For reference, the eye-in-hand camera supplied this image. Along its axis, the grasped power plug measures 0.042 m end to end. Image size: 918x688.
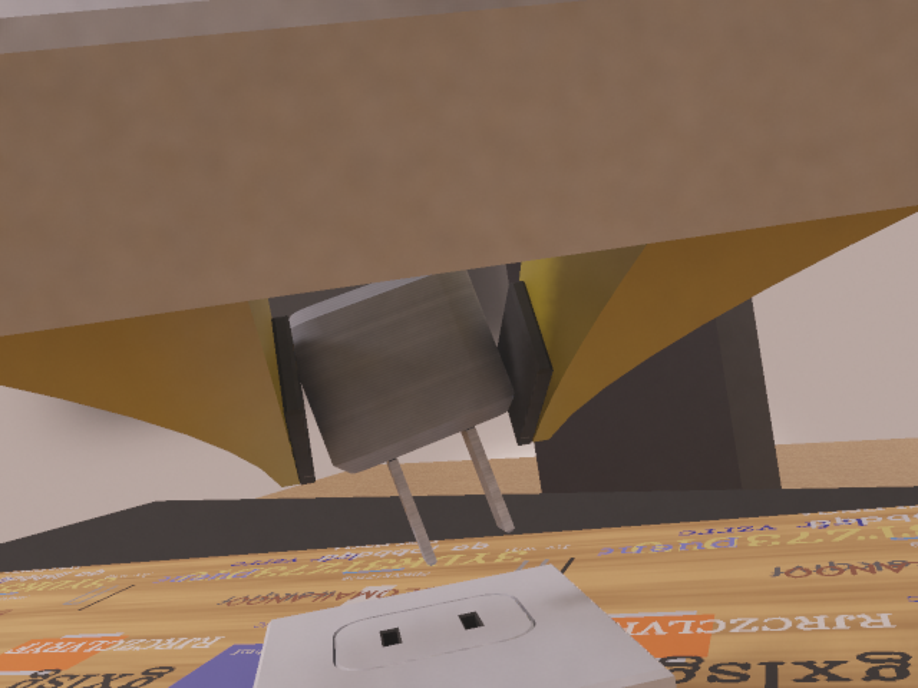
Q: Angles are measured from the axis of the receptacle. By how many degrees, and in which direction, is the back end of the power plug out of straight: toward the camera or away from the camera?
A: 2°, away from the camera
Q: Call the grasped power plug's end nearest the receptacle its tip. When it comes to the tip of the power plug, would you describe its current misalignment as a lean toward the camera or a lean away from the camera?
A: Toward
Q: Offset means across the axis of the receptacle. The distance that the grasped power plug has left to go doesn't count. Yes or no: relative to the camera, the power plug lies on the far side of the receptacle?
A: No
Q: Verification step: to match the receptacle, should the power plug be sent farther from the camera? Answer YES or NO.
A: YES
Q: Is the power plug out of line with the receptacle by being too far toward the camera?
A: Yes
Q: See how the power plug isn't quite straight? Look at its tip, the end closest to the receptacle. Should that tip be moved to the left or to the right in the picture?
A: Left
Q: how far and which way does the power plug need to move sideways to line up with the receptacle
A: 7.8 mm left
